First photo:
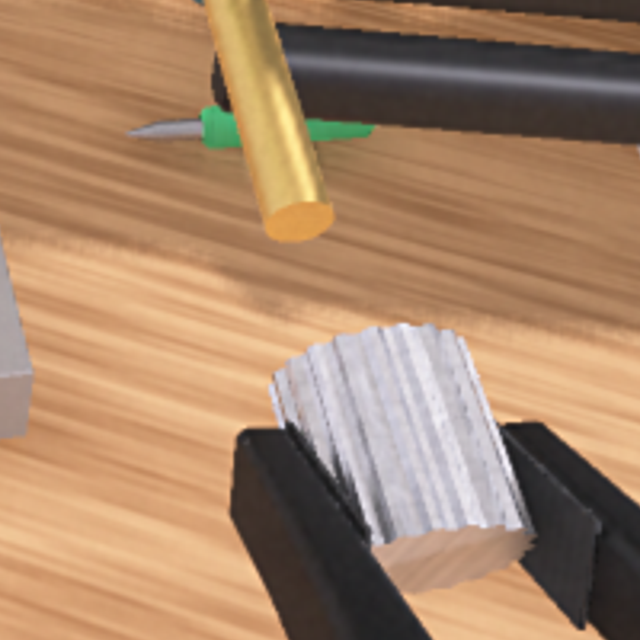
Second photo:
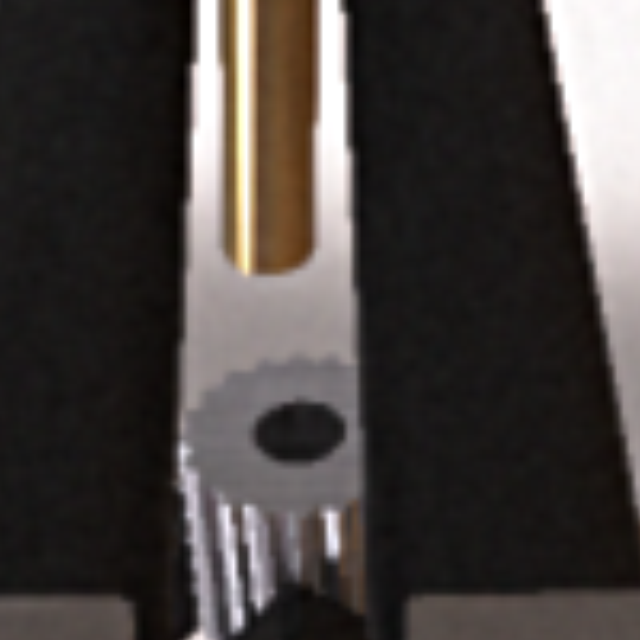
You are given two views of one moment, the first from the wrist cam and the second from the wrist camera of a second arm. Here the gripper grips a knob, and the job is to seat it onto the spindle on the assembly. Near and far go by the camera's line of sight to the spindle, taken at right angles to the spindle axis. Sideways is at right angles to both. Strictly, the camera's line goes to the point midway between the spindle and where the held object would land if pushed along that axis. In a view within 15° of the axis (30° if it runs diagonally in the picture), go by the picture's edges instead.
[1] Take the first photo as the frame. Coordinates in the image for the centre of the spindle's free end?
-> (299, 222)
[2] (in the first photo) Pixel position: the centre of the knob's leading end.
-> (366, 369)
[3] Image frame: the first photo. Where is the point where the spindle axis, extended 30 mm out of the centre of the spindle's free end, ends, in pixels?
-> (376, 486)
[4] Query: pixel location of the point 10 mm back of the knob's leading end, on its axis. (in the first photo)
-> (396, 464)
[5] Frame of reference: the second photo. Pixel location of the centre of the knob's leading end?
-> (299, 432)
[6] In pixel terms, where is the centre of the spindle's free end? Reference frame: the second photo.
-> (268, 245)
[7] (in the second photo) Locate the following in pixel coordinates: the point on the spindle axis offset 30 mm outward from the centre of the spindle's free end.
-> (268, 518)
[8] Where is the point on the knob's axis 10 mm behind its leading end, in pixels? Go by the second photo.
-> (307, 523)
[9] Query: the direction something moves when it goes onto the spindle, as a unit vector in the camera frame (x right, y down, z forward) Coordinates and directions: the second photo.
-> [0.02, -0.82, -0.57]
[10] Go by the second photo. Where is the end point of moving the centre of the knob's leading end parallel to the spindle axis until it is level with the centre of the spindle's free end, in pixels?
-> (301, 276)
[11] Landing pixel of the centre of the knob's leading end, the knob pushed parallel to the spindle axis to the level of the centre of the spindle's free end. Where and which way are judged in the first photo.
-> (325, 236)
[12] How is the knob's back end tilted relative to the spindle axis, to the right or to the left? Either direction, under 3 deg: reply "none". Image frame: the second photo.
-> right
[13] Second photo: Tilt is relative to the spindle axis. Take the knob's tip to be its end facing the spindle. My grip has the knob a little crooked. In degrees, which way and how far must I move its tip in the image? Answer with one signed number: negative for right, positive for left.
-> -4°
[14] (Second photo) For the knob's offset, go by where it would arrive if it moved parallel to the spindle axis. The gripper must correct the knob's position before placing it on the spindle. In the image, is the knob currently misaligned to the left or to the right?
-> To the right
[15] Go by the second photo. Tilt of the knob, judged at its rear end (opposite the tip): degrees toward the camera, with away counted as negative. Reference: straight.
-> 3°
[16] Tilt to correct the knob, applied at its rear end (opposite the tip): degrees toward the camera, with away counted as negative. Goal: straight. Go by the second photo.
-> -3°
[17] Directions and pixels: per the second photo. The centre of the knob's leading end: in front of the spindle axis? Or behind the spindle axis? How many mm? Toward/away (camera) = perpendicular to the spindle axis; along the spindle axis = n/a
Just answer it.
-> 3.7 mm in front
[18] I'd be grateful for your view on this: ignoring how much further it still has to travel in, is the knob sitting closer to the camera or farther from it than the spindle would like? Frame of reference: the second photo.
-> closer
